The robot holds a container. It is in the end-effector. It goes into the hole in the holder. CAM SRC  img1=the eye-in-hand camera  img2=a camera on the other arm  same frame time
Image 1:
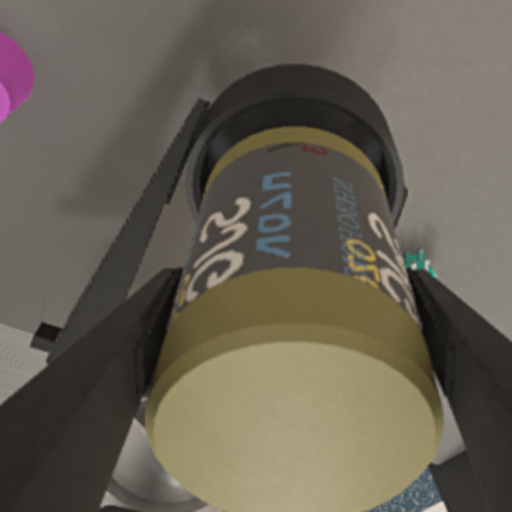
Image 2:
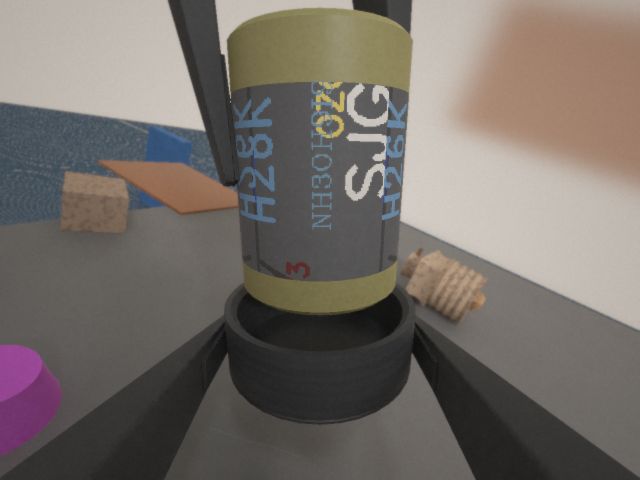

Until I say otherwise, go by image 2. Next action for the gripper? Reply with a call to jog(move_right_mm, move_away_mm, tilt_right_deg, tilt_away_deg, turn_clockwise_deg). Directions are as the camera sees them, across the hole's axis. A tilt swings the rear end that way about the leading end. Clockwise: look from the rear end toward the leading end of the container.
jog(0.0, 0.0, 0, 0, 0)
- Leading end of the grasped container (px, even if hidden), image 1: (294, 204)
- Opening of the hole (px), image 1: (294, 191)
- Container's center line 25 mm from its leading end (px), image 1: (294, 256)
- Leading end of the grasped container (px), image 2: (319, 280)
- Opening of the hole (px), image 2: (319, 297)
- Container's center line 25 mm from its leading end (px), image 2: (319, 213)
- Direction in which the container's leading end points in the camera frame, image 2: [0.00, 0.96, 0.28]
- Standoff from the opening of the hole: 7.1 mm
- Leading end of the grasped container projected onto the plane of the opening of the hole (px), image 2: (319, 297)
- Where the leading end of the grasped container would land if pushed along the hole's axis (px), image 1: (294, 191)
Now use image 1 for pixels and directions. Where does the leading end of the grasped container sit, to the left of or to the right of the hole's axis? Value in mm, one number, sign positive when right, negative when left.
0.0
